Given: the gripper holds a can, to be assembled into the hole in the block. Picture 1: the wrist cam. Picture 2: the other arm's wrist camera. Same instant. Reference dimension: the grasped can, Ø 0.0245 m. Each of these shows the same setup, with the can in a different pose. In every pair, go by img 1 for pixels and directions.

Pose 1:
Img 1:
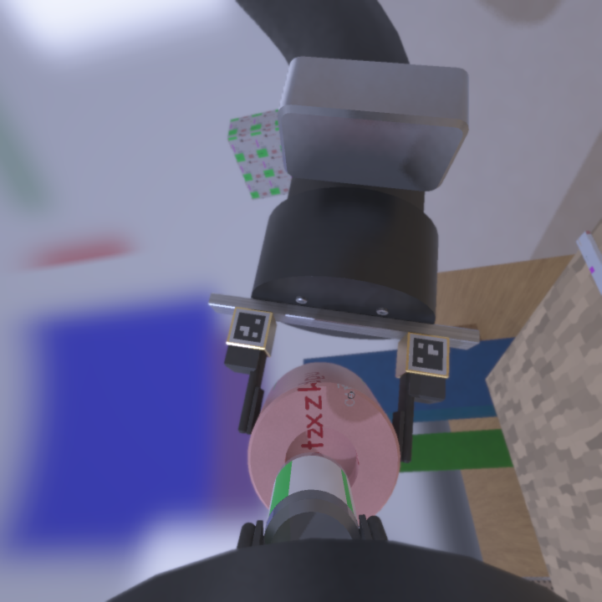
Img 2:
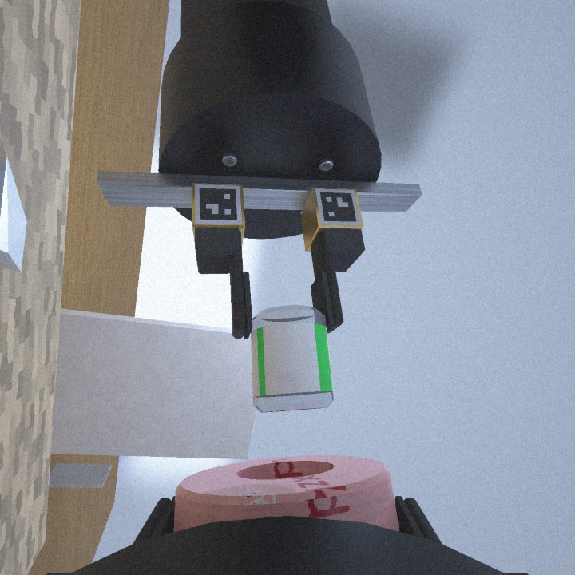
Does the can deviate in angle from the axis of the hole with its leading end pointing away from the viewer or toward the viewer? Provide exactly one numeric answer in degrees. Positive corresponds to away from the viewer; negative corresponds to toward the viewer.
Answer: 0

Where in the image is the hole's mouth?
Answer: (321,464)

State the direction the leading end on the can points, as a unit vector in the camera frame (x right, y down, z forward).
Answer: [0.03, 0.00, 1.00]

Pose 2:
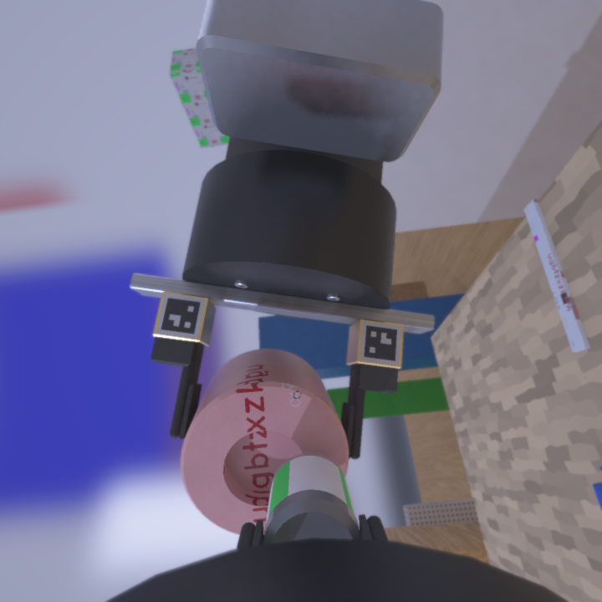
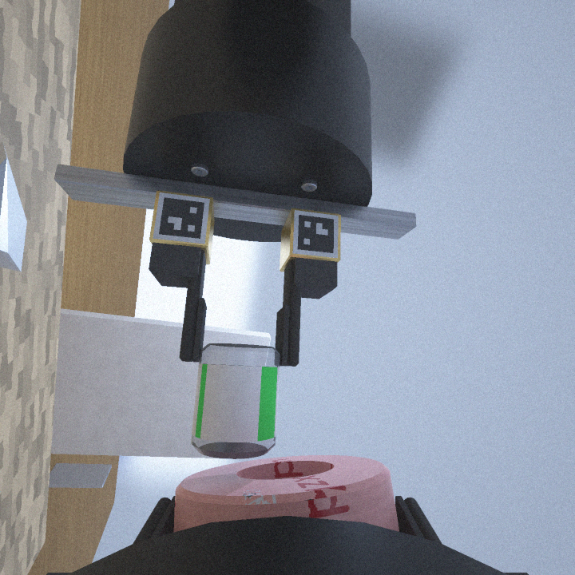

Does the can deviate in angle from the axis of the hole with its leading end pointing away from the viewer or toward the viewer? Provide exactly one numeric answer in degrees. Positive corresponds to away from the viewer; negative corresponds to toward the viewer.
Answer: 8

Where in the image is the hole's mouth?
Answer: (264,468)

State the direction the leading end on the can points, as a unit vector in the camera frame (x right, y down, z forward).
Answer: [0.00, 0.00, 1.00]

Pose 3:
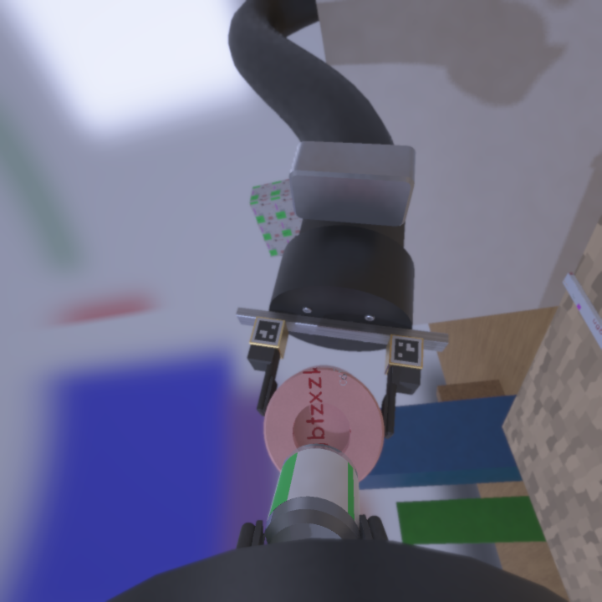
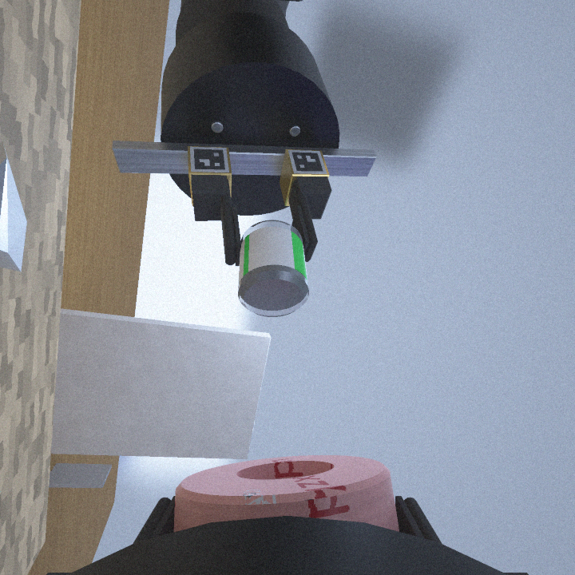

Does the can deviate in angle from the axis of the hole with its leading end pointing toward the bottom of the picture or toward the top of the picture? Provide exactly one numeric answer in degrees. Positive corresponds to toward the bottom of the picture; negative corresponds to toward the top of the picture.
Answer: -21

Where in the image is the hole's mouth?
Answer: (321,432)

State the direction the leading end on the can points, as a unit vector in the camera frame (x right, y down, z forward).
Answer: [0.13, -0.20, 0.97]
